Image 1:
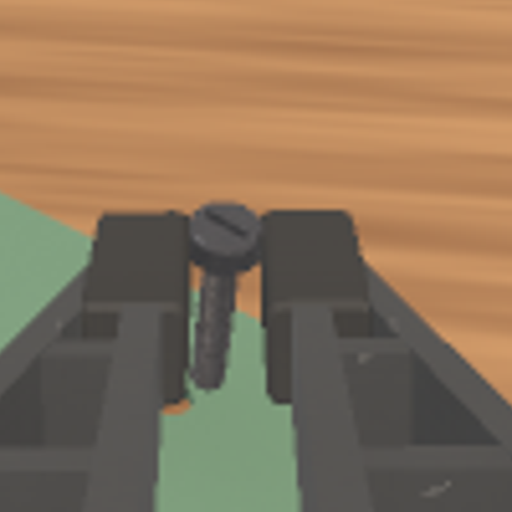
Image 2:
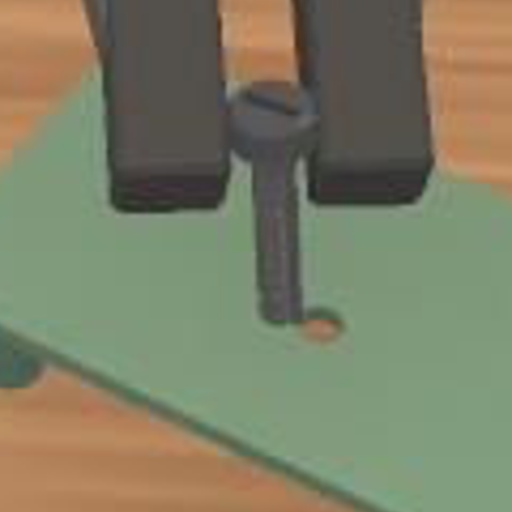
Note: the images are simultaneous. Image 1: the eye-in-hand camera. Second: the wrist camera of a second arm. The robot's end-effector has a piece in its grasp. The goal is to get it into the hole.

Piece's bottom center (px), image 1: (207, 377)
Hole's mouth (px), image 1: (173, 399)
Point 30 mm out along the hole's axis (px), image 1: (163, 115)
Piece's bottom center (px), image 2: (280, 311)
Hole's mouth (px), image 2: (319, 324)
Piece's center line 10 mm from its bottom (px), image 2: (275, 199)
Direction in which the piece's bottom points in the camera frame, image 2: [0.10, 0.77, 0.64]
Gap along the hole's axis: 2.0 mm
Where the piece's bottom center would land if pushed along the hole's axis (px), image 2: (278, 332)
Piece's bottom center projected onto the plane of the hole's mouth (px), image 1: (207, 394)
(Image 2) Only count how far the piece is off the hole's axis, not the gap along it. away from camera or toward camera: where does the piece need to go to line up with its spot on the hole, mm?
away from camera, 1.1 mm
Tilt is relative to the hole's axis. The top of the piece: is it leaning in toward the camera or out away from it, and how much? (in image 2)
Out away from the camera, 3 degrees
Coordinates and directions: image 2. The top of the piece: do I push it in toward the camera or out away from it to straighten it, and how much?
In toward the camera, 3 degrees
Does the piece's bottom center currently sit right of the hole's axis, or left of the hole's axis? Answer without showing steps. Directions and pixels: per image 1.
Right
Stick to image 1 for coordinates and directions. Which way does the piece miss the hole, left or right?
right
